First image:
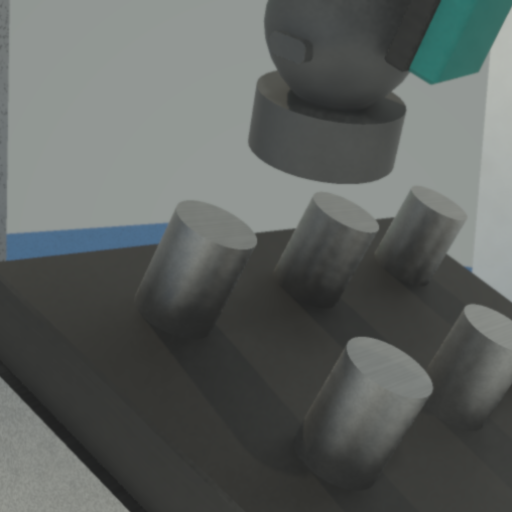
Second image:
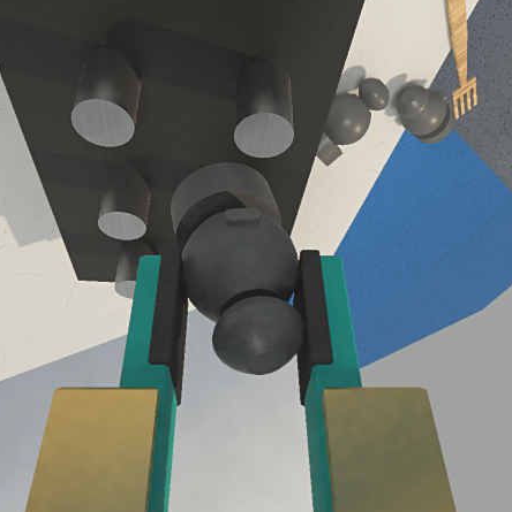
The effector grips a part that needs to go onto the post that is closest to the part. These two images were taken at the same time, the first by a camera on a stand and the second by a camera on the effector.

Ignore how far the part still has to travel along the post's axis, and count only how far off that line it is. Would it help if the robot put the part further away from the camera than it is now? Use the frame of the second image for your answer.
No
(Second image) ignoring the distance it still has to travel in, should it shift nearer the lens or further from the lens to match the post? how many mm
nearer the lens, 2.2 mm
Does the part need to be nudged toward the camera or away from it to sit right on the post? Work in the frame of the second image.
Toward it
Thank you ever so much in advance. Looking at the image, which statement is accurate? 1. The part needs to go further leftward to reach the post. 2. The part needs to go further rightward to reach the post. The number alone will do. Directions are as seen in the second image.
2
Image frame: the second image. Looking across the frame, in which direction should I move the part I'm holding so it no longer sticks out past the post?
To the right.
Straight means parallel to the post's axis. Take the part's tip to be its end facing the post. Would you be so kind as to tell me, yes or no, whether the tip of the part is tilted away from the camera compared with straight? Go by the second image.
Yes
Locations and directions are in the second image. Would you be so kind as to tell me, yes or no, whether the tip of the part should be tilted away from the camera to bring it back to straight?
No
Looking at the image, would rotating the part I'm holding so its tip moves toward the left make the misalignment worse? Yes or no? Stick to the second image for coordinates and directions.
Yes
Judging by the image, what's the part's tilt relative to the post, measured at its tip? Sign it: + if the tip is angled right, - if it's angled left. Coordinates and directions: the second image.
-12°
